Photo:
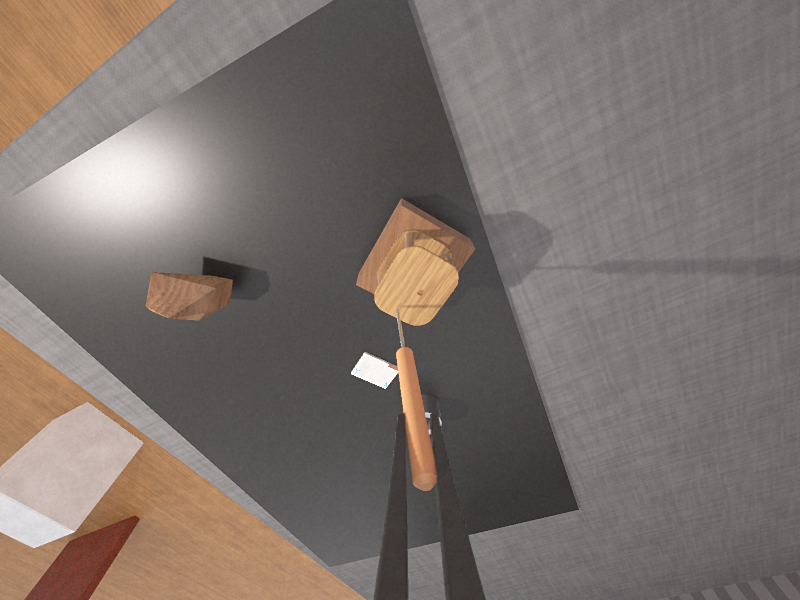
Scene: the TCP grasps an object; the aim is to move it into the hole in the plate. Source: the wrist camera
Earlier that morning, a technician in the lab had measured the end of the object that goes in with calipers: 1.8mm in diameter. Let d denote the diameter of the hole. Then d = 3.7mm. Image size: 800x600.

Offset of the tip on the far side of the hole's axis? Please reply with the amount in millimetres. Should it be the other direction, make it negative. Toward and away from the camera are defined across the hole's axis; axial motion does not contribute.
8.2
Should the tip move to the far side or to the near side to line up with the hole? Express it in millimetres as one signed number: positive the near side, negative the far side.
8.2
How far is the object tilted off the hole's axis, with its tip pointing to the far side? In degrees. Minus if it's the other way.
0
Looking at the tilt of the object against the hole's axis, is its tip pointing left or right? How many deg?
5° left
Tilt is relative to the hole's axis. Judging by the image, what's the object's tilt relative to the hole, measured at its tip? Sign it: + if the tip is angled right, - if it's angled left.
-5°
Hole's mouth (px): [420, 292]
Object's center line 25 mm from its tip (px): [401, 333]
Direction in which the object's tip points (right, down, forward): [-0.09, -0.48, 0.87]
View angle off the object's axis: 31°
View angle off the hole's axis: 28°
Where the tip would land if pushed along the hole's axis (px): [396, 306]
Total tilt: 5°
